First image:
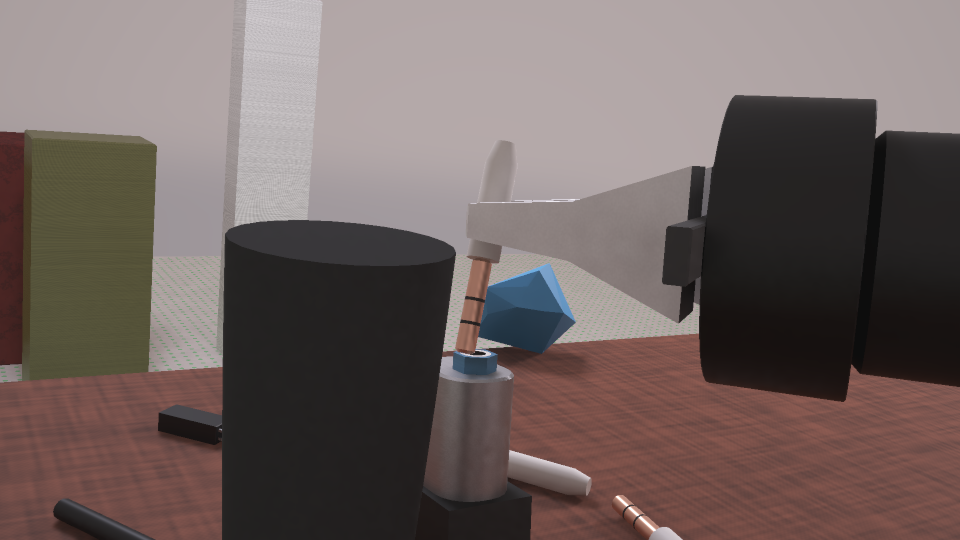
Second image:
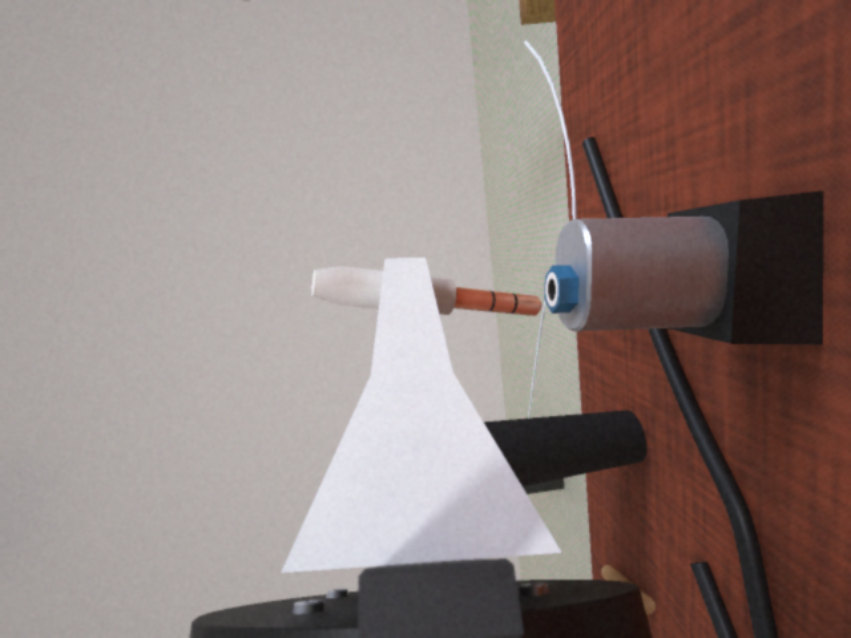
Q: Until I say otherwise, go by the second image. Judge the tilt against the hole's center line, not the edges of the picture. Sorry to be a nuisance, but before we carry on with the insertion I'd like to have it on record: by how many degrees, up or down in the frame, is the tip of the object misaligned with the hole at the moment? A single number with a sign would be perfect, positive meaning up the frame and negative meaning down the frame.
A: -7.1°

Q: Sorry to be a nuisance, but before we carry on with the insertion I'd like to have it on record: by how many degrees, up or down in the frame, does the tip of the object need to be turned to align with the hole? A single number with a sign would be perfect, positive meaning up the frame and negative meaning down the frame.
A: +7.1°

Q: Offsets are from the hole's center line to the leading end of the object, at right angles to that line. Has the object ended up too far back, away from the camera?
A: Yes

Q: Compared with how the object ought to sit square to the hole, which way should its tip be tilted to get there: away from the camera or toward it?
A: Toward it

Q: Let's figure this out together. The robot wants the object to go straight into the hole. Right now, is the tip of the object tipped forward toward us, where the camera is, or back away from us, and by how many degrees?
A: Back away from us, 15.4 degrees.

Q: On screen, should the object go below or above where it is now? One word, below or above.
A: above
